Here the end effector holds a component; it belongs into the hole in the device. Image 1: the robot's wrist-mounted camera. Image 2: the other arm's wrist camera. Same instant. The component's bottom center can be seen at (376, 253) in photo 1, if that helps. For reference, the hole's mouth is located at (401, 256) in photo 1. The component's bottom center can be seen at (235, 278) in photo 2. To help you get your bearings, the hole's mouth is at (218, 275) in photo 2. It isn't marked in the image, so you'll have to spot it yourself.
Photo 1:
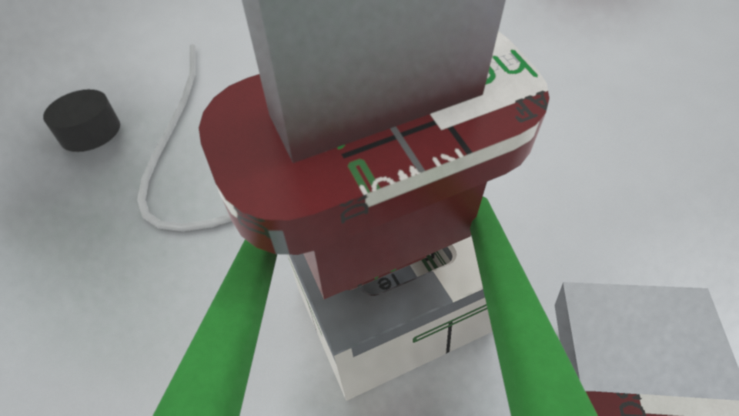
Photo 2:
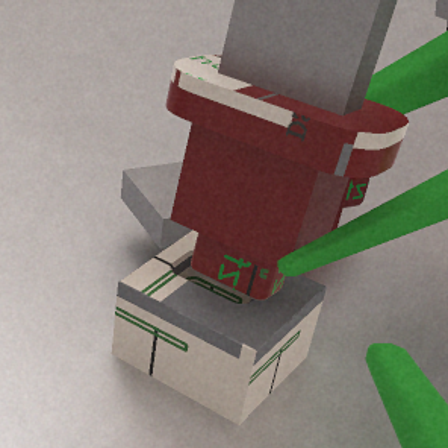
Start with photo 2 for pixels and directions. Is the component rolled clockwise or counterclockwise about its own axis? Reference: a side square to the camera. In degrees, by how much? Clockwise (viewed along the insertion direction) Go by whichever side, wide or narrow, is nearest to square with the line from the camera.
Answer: Clockwise, 23 degrees
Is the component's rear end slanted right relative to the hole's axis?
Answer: Yes
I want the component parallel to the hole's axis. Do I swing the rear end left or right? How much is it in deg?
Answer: Left, 4 degrees
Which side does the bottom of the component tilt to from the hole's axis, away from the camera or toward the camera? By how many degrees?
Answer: Toward, 8 degrees
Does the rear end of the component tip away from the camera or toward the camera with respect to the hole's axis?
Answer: Away
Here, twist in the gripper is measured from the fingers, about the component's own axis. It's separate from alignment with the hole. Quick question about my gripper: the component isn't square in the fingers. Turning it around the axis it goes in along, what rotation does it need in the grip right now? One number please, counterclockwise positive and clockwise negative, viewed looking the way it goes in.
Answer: -26°
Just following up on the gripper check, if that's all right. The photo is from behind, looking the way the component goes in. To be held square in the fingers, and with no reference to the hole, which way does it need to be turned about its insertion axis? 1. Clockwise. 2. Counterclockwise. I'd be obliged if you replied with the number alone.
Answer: 1
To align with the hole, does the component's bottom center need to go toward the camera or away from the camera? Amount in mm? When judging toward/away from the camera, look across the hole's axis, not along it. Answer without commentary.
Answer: Away, 4.1 mm
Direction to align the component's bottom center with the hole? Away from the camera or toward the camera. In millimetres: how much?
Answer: Away, 4.1 mm
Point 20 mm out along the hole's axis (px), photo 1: (398, 203)
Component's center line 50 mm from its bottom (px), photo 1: (377, 113)
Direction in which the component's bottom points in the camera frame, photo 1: [0.01, 0.55, 0.84]
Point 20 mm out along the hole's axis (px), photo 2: (229, 214)
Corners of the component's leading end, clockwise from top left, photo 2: (188, 268), (211, 256), (282, 288), (260, 302)
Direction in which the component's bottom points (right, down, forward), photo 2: [-0.15, 0.82, 0.55]
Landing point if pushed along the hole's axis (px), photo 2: (233, 286)
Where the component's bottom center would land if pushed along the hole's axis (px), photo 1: (377, 260)
